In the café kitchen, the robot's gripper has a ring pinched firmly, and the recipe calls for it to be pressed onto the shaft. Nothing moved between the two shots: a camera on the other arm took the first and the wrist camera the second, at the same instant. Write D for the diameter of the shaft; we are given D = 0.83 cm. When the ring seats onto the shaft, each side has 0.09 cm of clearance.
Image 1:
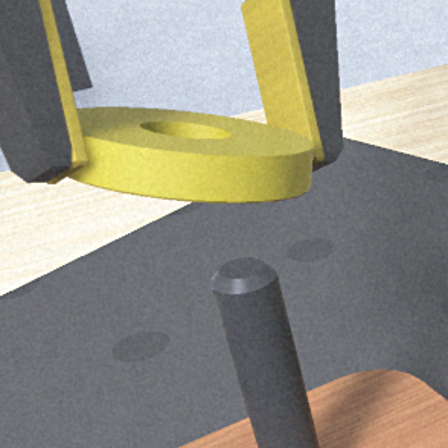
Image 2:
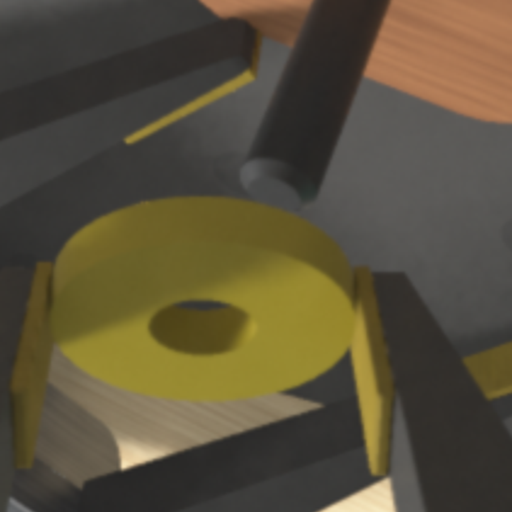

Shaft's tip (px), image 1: (241, 268)
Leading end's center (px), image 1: (185, 174)
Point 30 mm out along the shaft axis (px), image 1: (175, 22)
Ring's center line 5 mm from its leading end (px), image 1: (186, 131)
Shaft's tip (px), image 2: (274, 195)
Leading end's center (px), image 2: (202, 282)
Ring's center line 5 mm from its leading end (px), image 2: (202, 326)
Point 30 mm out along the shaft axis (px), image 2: (172, 449)
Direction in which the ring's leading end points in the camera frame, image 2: [0.03, -0.79, 0.62]
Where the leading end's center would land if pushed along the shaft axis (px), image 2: (245, 178)
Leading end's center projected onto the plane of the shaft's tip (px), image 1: (213, 274)
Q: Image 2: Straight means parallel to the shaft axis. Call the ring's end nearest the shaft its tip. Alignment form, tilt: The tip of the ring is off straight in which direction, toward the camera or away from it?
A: The tip is off straight by 5° away from the camera.
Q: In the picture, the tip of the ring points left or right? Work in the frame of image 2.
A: left
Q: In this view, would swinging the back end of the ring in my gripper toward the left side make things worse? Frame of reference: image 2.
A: No
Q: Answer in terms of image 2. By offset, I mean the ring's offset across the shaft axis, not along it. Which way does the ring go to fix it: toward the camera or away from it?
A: Away from the camera, 1 mm.
